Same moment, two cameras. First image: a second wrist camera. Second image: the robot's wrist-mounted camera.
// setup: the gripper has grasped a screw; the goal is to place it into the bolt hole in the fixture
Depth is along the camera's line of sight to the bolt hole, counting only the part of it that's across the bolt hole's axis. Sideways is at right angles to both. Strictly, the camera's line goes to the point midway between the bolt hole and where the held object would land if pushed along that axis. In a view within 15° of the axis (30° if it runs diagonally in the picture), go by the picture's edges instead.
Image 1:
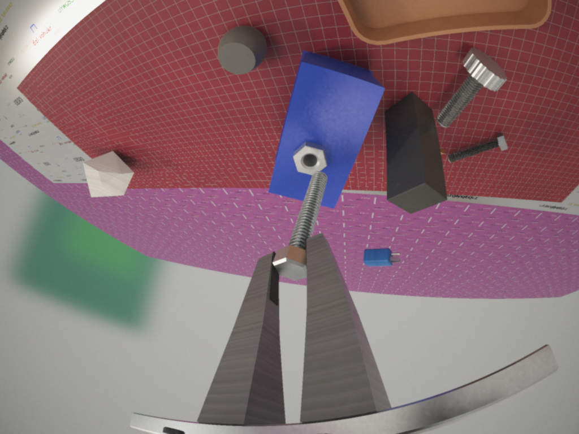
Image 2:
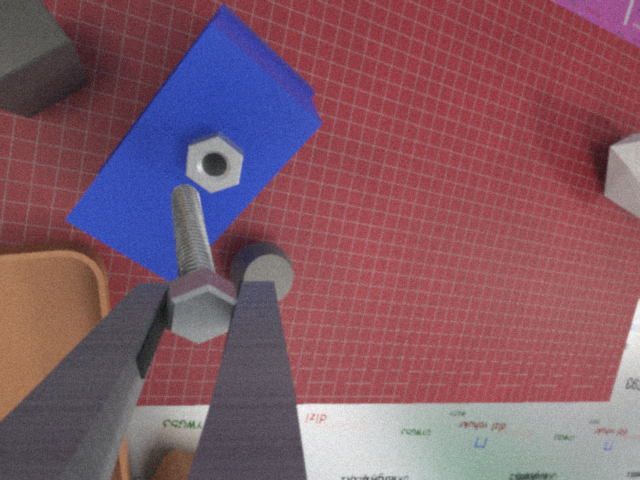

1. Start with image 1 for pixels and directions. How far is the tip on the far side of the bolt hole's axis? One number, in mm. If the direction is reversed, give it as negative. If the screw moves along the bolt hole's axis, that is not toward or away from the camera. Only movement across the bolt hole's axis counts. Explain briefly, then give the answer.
Image 1: tip at (319, 177), bolt hole at (310, 161)
Image 2: tip at (184, 196), bolt hole at (213, 166)
Let g be the gap along the axis, d the offset away from image 1's camera, and s the offset to the right in image 1
s ≈ 5.6 mm
In image 1 it looks 7.5 mm out along the axis: 0.49 g + 0.87 d - 0.03 s = 7.5
In image 2 it looks 10.6 mm out along the axis: 0.37 g - 0.91 d - 0.15 s = 10.6
Solving: g = 22.1 mm, d = -3.6 mm
Answer: -3.6
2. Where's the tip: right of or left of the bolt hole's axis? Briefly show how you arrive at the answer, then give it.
Tip at (319, 177), bolt hole at (310, 161)
Gap along the axis ≈ 22.0 mm
Pushed straight in, it lands at (319, 156)
Its miss has a component of 9.7 px right
Scale that way ≈ 1.74 px/mm
Offset = 9.7 / 1.74 = 5.6 mm
Answer: right
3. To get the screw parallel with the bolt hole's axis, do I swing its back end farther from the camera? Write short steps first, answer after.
If it were straight, the screw would be seen about 32° from end-on
It's seen about 38° from end-on
Its back end leans 38 - 32 = 6° farther from the camera, so its tip points closer to the camera
Answer: no
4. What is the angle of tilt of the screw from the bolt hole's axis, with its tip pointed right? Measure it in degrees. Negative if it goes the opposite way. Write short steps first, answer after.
Tip at (319, 177)
50 mm back along its center line: (295, 256)
If it were straight, that would be at (319, 251)
The difference has a component of 23.7 px left
At about 2.72 px/mm, that's 23.7 / 2.72 = 8.7 mm
Its back end leans asin(8.7 / 50) = 10° that way, so its tip points right
Answer: 10
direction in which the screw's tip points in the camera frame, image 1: [0.26, -0.69, 0.67]
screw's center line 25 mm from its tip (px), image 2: (191, 237)
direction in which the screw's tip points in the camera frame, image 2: [-0.30, -0.49, 0.82]
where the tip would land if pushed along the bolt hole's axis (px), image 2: (194, 168)
